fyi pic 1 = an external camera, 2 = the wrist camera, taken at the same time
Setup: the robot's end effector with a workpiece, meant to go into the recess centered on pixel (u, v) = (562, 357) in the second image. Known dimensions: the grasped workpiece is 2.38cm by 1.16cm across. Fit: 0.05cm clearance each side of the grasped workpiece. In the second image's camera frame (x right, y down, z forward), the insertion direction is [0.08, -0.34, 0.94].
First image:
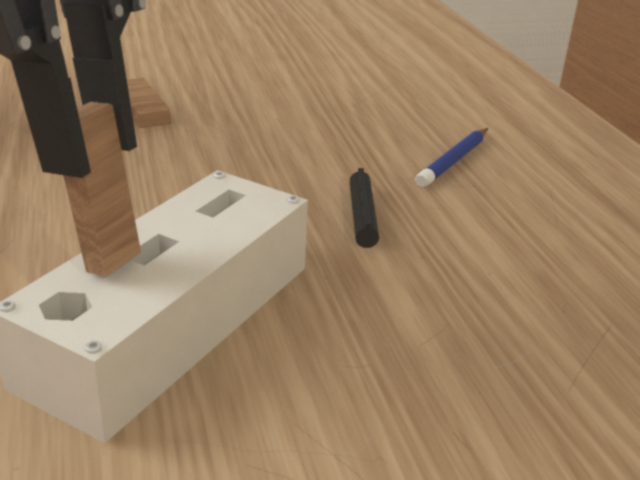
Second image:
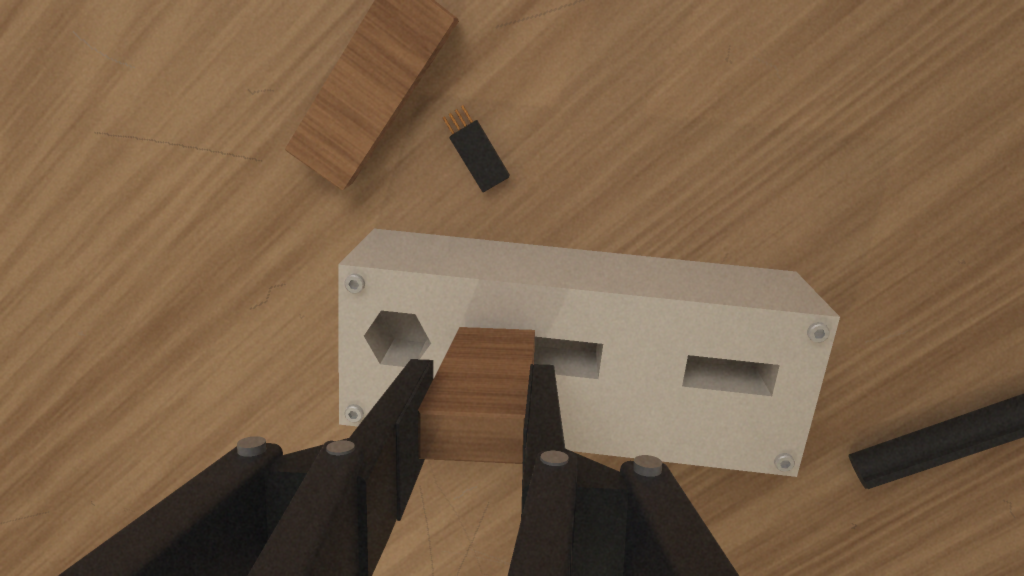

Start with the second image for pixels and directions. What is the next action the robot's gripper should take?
Tilt the workpiece's rear end 8 deg away from the viewer, pivoting on its tip. Turn it 4 deg clockwise, as seen from its rear end. Shift the workpiece 21 mm to the right and 3 mm away from the viewer. Then slide it straight in.

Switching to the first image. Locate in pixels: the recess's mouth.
[151, 249]

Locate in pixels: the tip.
[114, 262]

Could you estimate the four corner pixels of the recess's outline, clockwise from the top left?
[122, 256], [158, 233], [179, 241], [144, 265]

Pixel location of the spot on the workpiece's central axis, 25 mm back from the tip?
[103, 211]

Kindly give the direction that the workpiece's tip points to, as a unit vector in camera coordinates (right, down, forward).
[0.07, 0.88, 0.47]

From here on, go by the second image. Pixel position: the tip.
[496, 345]

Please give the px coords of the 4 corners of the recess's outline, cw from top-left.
[525, 335], [603, 343], [598, 379], [521, 370]

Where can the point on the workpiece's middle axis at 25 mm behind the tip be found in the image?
[489, 371]

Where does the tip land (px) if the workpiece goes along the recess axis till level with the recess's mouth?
[497, 342]

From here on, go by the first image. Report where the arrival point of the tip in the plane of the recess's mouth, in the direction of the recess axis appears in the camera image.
[114, 267]
